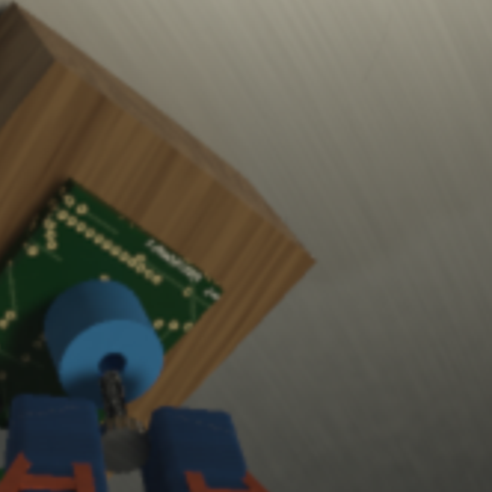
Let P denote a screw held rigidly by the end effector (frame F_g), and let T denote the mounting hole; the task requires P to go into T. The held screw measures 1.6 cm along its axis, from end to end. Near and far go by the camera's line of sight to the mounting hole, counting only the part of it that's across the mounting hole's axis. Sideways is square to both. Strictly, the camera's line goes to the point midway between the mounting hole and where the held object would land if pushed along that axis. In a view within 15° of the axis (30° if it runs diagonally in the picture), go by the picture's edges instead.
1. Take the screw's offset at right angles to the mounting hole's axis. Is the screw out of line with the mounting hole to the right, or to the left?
left
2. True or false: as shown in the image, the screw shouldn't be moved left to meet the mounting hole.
True
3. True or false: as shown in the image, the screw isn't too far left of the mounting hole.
False
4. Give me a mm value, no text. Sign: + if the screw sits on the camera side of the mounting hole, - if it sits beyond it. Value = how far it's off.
-2
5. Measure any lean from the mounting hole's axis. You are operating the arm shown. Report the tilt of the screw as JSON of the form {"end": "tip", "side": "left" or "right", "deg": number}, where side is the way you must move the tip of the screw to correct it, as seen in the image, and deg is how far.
{"end": "tip", "side": "left", "deg": 7.2}
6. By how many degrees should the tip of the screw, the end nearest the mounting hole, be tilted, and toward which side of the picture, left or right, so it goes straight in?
7.2° to the left
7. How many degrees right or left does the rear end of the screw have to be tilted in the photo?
7.2° right.
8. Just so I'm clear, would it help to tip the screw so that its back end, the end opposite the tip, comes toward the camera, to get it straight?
No
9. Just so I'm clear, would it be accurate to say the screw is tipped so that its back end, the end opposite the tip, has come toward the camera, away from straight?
Yes
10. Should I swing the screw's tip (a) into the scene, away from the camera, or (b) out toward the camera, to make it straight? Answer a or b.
b
